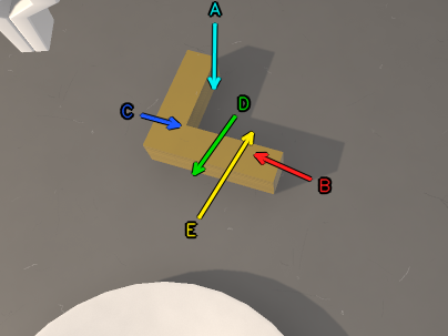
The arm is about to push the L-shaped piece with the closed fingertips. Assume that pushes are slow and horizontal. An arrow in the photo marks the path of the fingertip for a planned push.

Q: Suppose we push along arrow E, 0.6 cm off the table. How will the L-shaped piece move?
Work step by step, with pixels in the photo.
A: The push goes from (199, 217) to (251, 133).
In the photo, it goes mostly up.
The center of mass is at (205, 131). Projected to the push's height, it's at (206, 135).
The push's line passes right of the center of mass.
Pushing up, right of the center of mass, turns it counterclockwise.
Answer: It slides, and turns counterclockwise by about 40° (seen from above).
